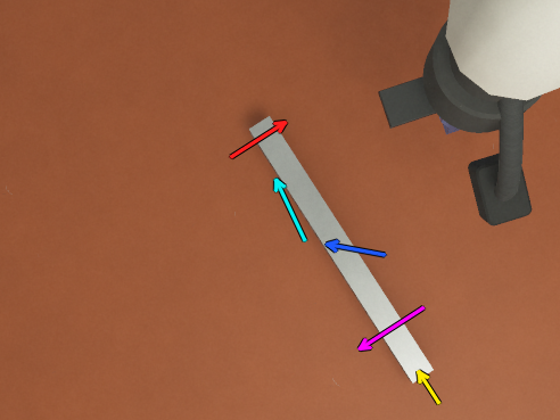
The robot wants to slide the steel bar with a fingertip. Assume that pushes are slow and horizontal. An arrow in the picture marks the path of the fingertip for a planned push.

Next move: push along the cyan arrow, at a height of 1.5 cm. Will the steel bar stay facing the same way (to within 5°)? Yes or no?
Yes
